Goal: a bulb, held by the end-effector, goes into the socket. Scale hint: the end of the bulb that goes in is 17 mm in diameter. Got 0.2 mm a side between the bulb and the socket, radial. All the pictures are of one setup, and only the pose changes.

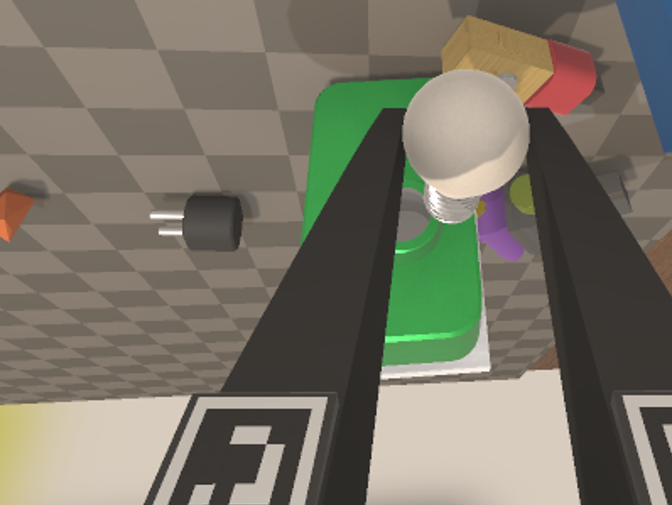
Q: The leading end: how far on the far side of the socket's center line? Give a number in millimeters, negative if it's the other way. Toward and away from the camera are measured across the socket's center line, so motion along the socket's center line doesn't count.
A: 1.9

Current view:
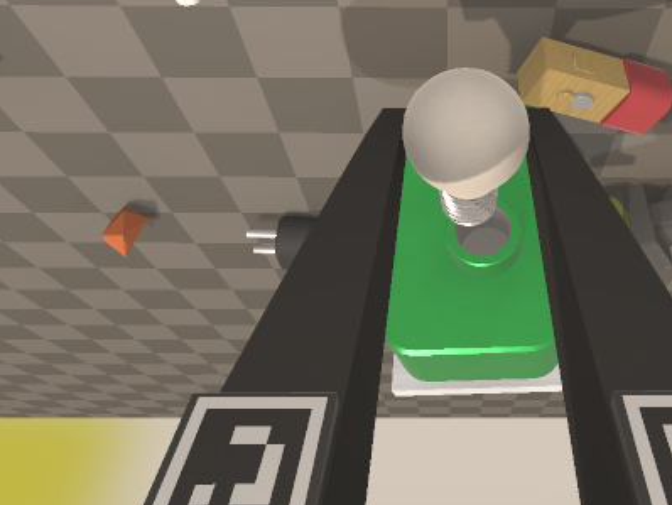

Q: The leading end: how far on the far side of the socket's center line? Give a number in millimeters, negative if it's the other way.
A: 3.9

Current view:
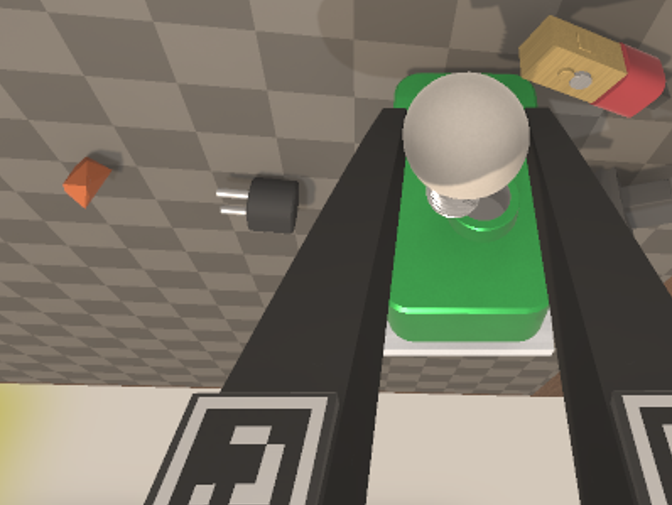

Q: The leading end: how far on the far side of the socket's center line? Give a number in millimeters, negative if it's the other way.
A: -3.9

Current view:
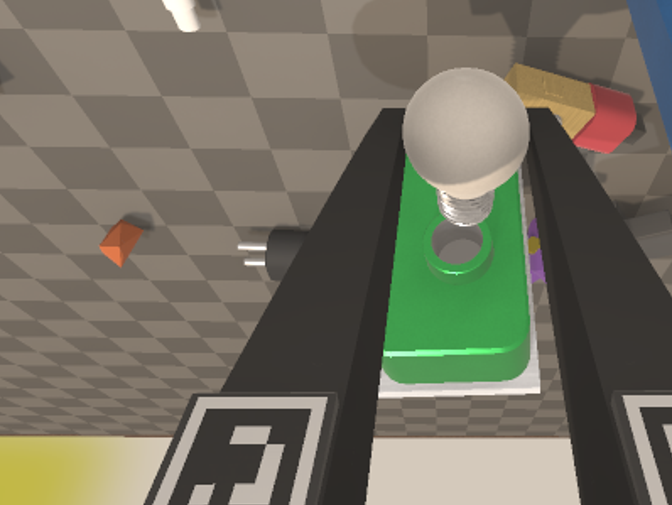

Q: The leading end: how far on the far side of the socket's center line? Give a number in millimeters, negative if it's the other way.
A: -2.3

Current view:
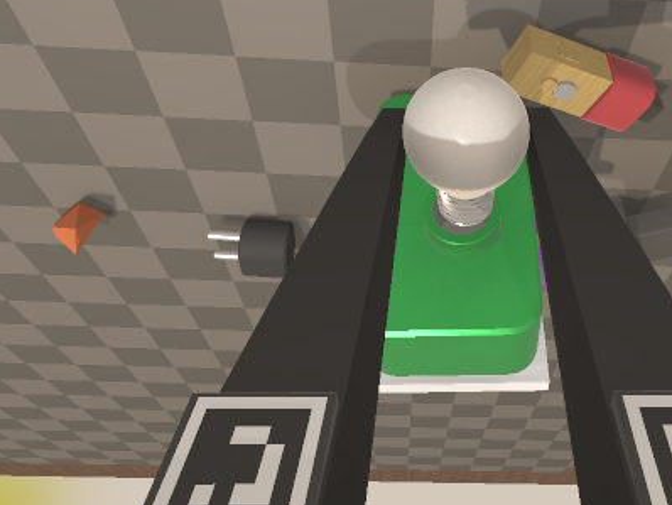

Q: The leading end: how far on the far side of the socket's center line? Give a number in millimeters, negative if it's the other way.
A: 1.1

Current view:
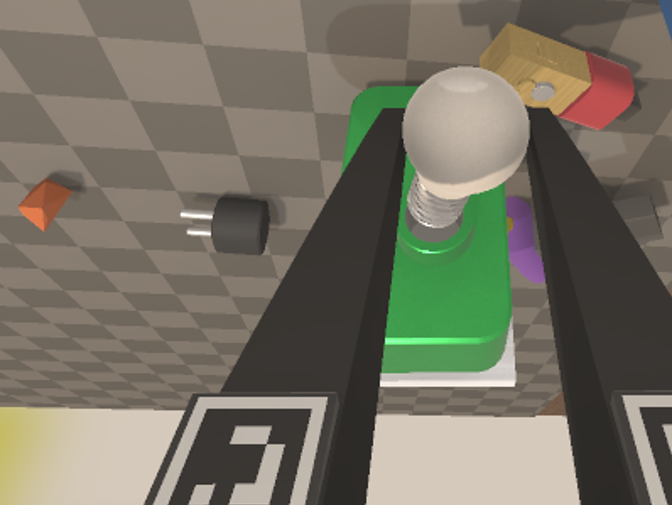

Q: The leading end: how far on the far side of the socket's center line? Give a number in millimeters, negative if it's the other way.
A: 2.1

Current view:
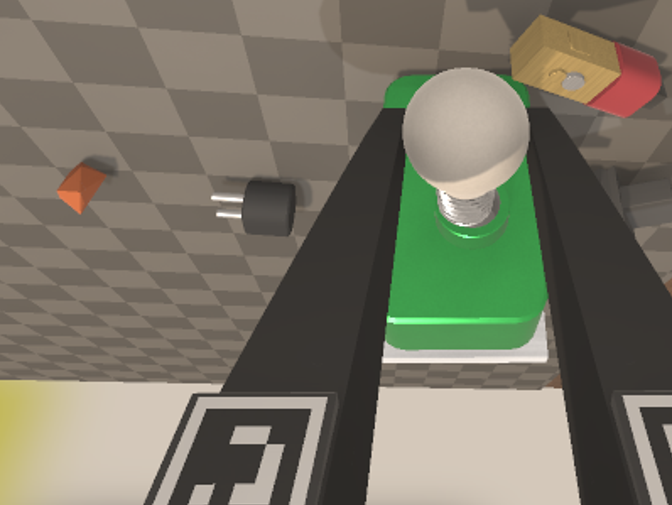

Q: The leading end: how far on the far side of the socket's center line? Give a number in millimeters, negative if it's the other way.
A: -3.1

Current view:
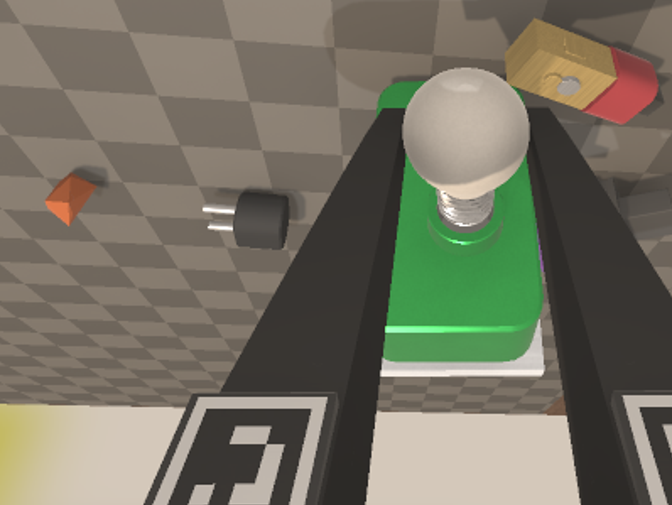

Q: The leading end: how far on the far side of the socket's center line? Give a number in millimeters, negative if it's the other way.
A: 0.0
